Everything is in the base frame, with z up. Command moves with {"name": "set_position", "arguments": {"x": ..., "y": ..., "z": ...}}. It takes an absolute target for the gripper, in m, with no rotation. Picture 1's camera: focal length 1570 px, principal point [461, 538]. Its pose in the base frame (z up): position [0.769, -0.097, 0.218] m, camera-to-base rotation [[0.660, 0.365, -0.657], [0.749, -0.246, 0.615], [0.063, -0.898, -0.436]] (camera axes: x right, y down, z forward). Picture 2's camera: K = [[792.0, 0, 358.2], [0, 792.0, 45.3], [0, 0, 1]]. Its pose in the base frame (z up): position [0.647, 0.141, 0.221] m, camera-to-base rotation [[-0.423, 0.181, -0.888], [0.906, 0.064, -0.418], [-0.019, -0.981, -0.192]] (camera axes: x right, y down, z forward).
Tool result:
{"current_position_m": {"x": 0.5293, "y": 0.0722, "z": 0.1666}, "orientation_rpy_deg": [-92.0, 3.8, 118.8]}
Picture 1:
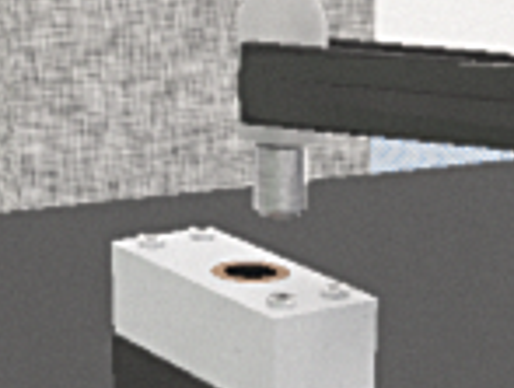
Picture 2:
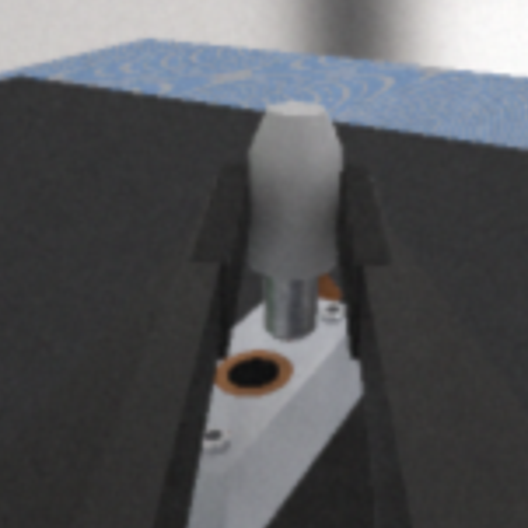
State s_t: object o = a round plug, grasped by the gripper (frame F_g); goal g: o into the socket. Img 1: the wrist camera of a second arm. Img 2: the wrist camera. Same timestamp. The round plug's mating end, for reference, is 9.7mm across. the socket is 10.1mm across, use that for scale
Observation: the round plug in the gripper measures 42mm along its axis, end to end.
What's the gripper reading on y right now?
0.0722 m
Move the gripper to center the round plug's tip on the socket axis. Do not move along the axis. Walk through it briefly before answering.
Now at {"x": 0.5293, "y": 0.0722, "z": 0.1666}
Move by {"x": 0.0013, "y": -0.0075, "z": 0.0000}
x: 0.5293 + 0.0013 = 0.5306
y: 0.0722 - 0.0075 = 0.0647
z: 0.1666 + 0.0000 = 0.1666
Answer: {"name": "set_position", "arguments": {"x": 0.5306, "y": 0.0647, "z": 0.1666}}
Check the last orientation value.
[-92.0, 3.8, 118.8]
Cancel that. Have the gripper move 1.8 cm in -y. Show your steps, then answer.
Now at {"x": 0.5293, "y": 0.0722, "z": 0.1666}
Move by {"x": 0.0000, "y": -0.0180, "z": 0.0000}
x: 0.5293 + 0.0000 = 0.5293
y: 0.0722 - 0.0180 = 0.0542
z: 0.1666 + 0.0000 = 0.1666
Answer: {"name": "set_position", "arguments": {"x": 0.5293, "y": 0.0542, "z": 0.1666}}
